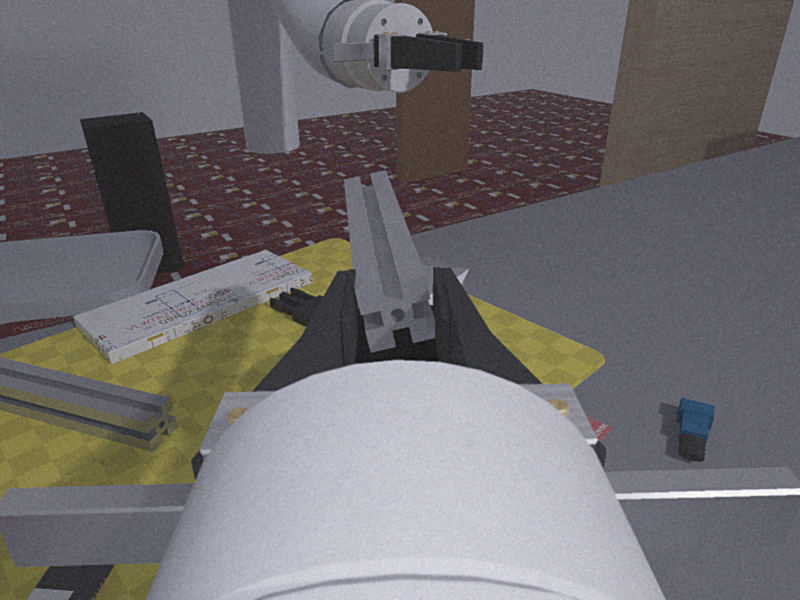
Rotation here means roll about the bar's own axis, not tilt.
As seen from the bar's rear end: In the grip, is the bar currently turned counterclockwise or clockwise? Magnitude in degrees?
counterclockwise, 10.1 degrees
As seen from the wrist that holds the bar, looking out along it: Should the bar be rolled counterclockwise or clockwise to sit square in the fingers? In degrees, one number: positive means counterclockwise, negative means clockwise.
-10.1
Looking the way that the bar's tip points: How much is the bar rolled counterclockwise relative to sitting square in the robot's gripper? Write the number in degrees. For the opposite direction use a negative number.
10.1
